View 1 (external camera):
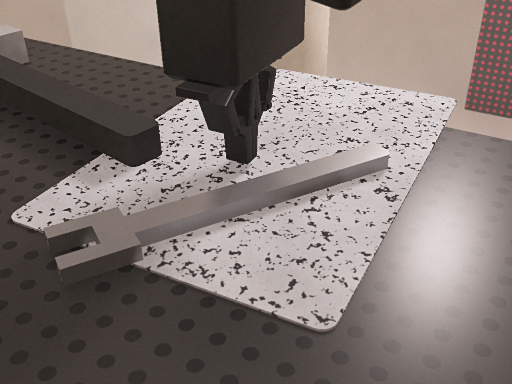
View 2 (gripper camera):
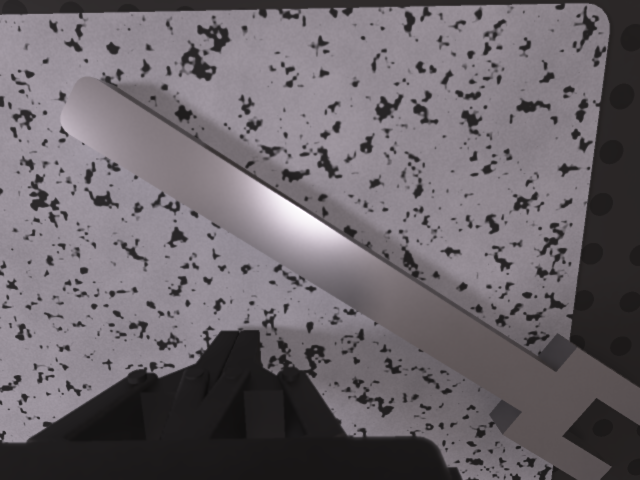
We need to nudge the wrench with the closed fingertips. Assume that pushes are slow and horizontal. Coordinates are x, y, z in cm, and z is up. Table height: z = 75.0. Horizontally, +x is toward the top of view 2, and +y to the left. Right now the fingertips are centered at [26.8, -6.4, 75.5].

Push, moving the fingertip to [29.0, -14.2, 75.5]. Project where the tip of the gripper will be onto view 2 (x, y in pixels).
[468, 292]

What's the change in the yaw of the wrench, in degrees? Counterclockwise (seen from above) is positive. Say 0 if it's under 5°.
0
